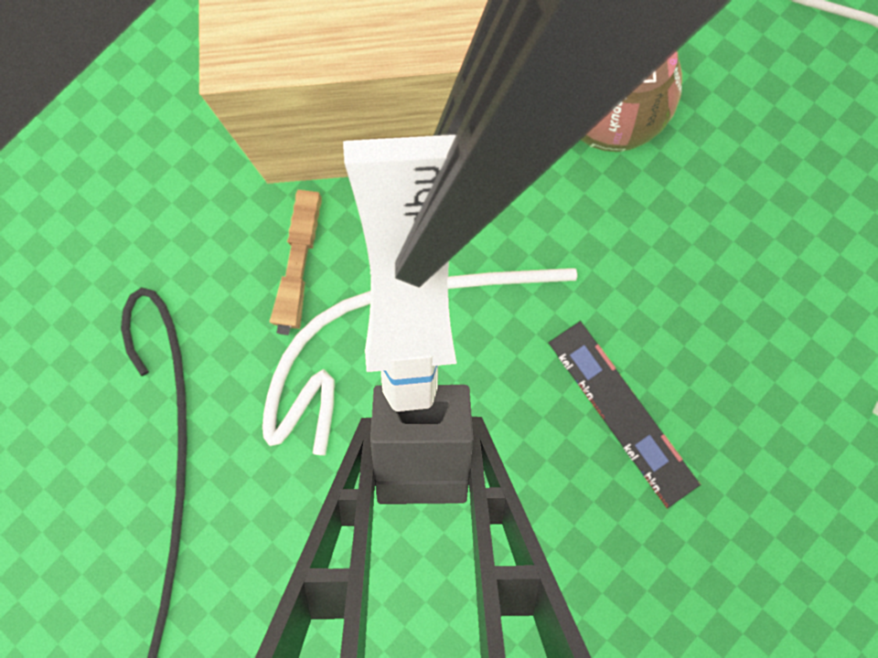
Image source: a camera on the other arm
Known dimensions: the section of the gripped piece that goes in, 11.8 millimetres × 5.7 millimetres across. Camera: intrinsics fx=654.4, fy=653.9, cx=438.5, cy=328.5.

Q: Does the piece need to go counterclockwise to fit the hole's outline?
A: No
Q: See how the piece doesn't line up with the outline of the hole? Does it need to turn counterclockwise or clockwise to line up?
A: clockwise
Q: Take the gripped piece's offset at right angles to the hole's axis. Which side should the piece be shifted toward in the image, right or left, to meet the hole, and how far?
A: Right, 2 mm
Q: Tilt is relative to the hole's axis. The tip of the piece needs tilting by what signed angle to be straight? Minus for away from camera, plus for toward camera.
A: +4°
